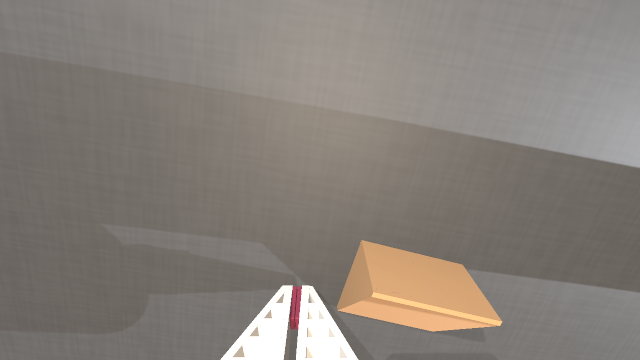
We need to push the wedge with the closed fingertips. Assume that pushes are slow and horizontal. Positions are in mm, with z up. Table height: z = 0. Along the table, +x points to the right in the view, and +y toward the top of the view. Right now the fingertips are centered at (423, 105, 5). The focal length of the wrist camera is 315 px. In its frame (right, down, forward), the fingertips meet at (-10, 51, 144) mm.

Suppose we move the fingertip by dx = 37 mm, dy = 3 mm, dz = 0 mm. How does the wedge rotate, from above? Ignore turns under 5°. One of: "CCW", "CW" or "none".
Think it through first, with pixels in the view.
The push goes from (297, 291) to (378, 285).
In the view, it goes mostly right.
The center of mass is at (408, 294). Projected to the push's height, it's at (404, 283).
The push's line passes through the center of mass.
Pushing right, through the center of mass, slides it with almost no turn.
Answer: none
